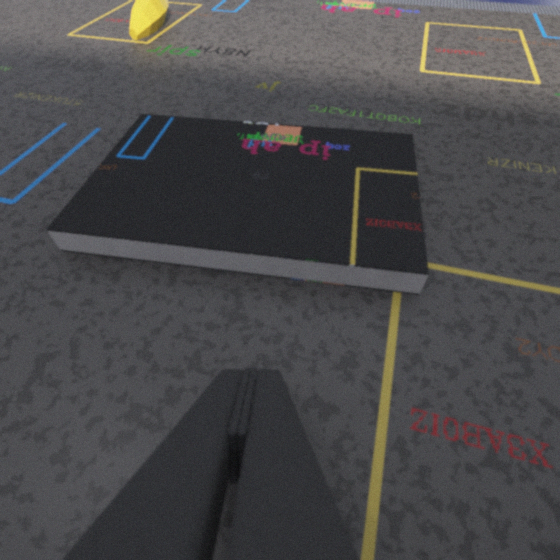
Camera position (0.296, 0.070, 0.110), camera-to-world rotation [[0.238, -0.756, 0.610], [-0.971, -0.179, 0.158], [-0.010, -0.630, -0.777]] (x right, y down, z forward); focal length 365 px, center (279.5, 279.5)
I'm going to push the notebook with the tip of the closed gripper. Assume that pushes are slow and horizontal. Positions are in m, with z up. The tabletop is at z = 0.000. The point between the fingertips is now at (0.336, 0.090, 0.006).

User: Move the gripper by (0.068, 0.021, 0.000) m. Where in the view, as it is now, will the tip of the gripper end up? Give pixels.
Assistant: (248, 224)

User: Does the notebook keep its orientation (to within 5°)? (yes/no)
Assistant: yes

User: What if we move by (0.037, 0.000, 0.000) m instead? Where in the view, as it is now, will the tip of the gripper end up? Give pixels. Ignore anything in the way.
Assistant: (280, 289)
